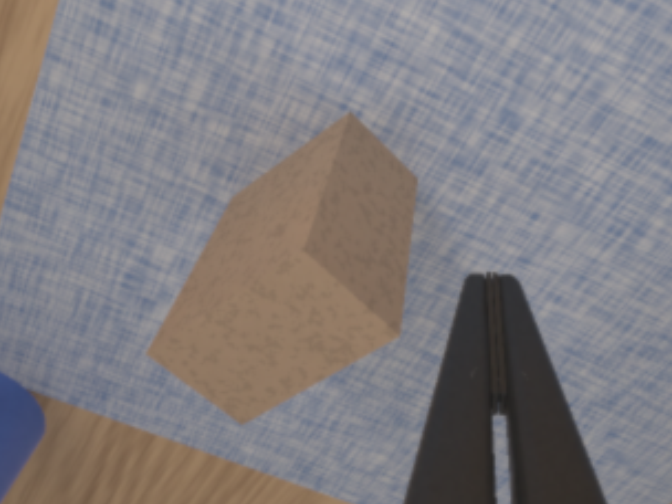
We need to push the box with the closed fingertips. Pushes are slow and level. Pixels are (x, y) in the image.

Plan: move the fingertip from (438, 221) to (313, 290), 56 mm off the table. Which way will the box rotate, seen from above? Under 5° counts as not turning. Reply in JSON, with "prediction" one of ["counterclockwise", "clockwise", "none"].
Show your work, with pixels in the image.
In the image, it goes mostly left.
The center of mass is at (301, 254). Projected to the push's height, it's at (282, 308).
The push's line passes through the center of mass.
Pushing left, through the center of mass, slides it with almost no turn.
Answer: {"prediction": "none"}
